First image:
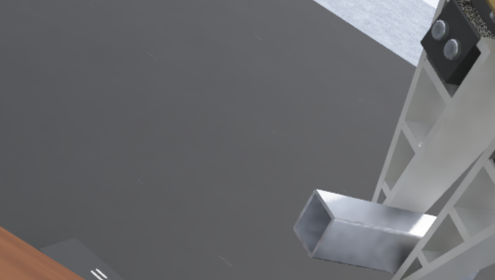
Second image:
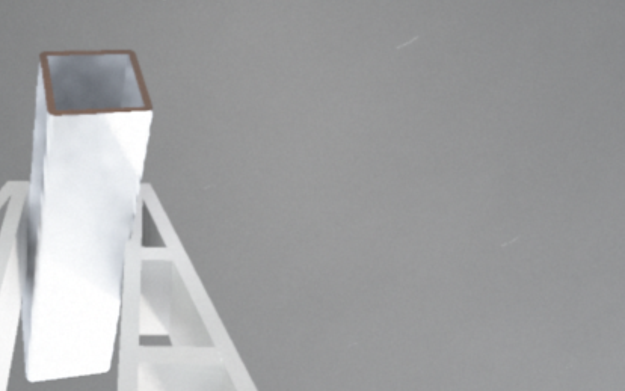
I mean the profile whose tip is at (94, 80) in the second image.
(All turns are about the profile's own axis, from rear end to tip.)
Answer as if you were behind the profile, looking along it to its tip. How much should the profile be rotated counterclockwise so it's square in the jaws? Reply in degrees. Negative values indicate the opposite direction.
13
